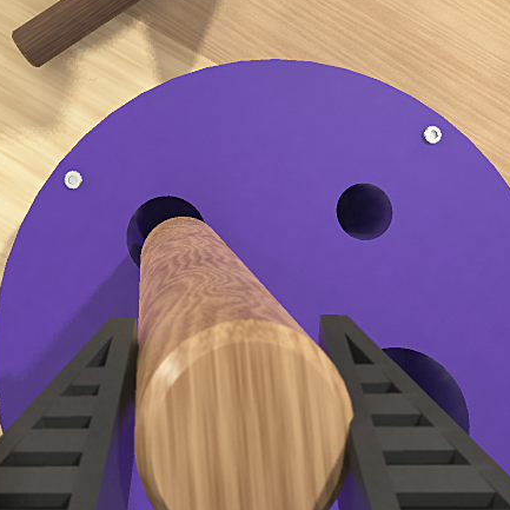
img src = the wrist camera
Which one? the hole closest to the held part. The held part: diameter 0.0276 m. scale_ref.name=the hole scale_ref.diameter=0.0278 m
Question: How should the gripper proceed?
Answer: Swing the held part's tail end 6° left, pivoting on its tip. Shift the held part 5.4 mm left and 6.3 mm up in the image. Then push it straight in.
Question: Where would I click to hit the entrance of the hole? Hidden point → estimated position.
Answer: (166, 236)
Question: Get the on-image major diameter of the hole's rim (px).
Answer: 83 px
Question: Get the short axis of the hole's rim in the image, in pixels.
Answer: 80 px
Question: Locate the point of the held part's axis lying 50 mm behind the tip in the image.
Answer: (195, 295)
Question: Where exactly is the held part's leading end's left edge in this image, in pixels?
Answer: (146, 258)
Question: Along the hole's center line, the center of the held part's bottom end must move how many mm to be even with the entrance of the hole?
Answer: Can't tell exactly from nearly end-on: roughly 0 to 15 mm. A side view would settle it.
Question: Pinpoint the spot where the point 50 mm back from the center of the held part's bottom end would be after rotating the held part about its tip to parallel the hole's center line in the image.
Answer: (175, 293)
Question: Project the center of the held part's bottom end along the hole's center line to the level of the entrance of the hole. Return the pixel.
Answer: (182, 255)
